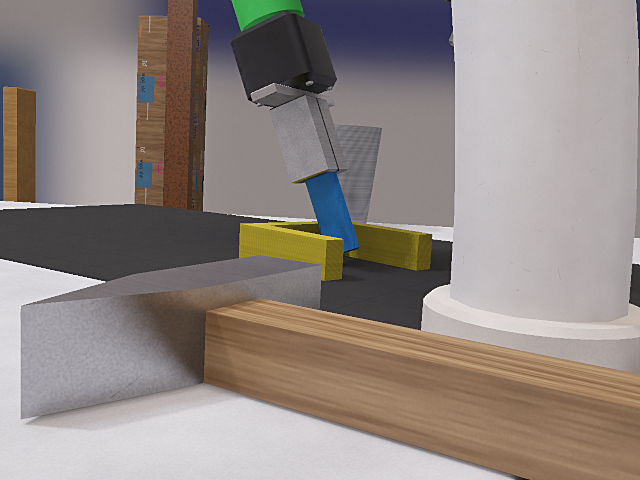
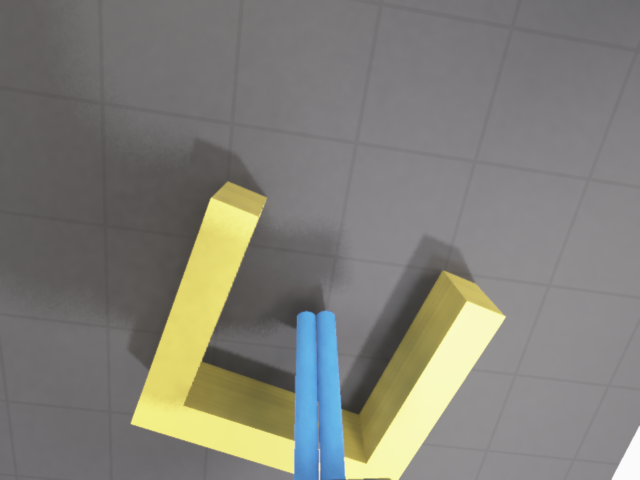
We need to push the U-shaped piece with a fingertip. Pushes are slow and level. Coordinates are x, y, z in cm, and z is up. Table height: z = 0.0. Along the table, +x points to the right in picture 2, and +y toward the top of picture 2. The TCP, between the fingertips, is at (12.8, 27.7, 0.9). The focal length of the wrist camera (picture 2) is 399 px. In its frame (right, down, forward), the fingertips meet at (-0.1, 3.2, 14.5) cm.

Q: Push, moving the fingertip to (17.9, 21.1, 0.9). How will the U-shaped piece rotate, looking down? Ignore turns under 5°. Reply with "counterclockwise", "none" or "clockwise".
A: clockwise

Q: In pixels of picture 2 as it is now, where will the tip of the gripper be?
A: (437, 461)
